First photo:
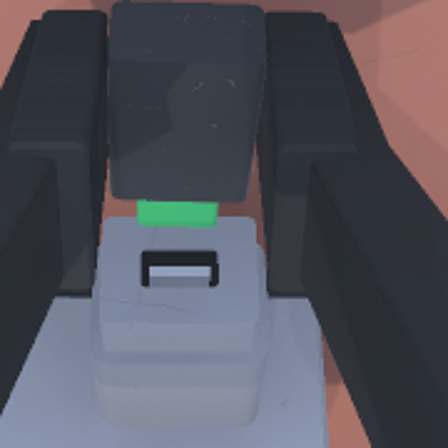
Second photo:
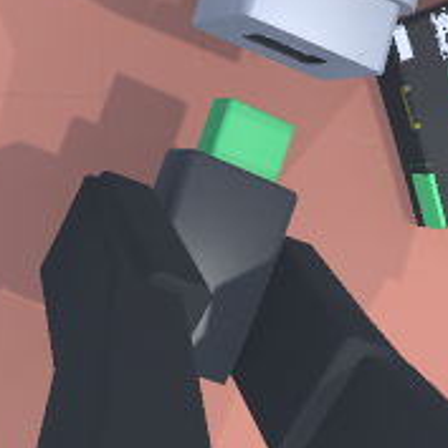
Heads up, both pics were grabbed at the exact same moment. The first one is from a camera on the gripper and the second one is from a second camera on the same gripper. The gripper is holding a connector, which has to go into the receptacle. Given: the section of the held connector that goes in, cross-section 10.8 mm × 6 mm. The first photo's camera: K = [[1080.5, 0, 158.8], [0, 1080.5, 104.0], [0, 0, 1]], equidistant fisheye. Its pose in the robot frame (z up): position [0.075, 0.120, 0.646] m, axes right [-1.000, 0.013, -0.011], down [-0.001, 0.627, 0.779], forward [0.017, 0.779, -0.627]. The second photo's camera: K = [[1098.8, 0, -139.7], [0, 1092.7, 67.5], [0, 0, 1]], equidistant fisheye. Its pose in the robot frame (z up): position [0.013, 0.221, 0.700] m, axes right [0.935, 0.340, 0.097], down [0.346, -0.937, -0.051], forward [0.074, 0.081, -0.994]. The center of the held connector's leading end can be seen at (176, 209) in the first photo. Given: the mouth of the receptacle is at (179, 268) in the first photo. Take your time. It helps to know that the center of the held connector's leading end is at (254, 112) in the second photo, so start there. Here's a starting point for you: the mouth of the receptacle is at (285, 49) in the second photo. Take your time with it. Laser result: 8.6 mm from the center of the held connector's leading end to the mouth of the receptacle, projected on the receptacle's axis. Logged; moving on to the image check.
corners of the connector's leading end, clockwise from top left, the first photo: (138, 190), (215, 192), (216, 228), (136, 226)
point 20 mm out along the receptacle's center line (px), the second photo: (240, 192)
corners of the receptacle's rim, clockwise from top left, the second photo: (240, 36), (260, 32), (330, 62), (308, 65)
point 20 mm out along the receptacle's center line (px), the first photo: (180, 189)
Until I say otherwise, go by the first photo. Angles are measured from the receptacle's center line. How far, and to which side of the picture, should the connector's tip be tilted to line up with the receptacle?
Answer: 2° to the right
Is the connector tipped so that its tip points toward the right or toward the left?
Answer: Its tip points toward the left.
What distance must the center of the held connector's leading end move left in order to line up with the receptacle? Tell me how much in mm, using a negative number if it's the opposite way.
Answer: 0
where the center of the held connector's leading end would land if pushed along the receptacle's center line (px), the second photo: (273, 52)
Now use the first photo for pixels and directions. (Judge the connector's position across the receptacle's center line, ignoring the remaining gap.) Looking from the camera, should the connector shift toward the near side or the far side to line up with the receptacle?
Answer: Near side
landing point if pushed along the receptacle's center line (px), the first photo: (176, 242)
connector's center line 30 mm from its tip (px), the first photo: (185, 66)
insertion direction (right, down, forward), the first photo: [0.01, 0.63, 0.78]
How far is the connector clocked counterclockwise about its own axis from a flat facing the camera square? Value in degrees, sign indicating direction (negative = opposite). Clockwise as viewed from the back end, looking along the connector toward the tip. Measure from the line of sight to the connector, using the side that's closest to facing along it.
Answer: 2
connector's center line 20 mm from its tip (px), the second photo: (204, 250)
